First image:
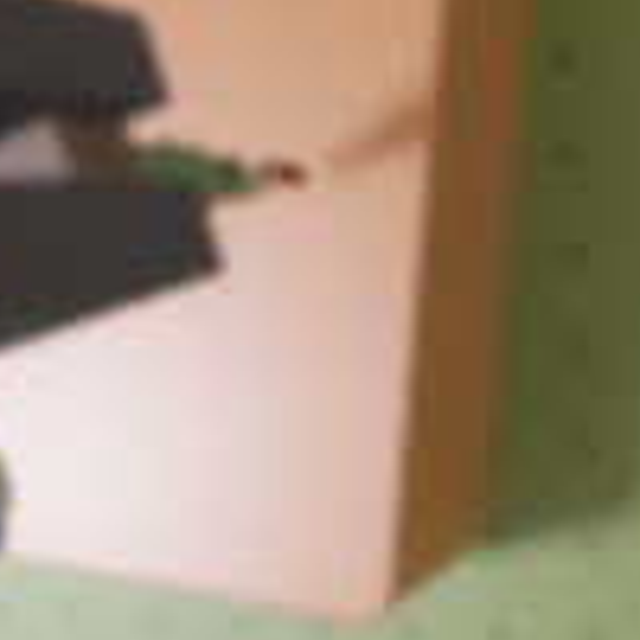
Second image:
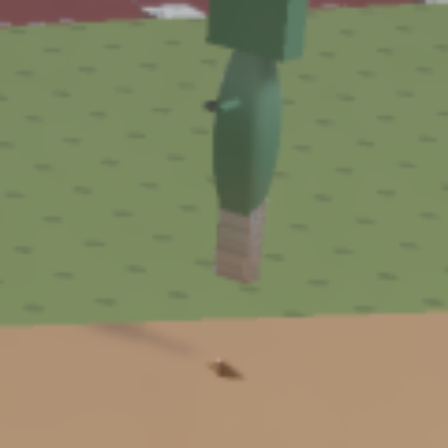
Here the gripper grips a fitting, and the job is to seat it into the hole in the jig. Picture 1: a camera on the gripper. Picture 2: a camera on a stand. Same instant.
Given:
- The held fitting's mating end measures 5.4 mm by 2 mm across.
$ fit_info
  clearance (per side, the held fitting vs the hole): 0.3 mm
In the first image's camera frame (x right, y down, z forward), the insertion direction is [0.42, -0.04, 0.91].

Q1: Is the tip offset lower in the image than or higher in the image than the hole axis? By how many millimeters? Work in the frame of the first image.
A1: lower, 1.0 mm

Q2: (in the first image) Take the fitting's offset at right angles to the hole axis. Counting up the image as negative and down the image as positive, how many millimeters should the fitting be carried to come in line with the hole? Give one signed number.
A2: -1.0 mm

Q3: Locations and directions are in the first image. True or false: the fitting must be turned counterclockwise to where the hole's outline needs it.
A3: False
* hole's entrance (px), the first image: [280, 173]
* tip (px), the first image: [262, 185]
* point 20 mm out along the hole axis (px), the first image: [209, 179]
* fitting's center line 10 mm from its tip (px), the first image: [226, 184]
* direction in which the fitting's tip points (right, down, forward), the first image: [0.42, 0.00, 0.91]
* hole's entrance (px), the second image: [223, 369]
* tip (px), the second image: [233, 277]
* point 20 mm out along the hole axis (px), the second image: [245, 192]
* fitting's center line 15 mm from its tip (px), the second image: [245, 143]
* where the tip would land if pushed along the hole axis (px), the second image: [223, 363]
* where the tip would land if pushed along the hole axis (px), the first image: [295, 182]
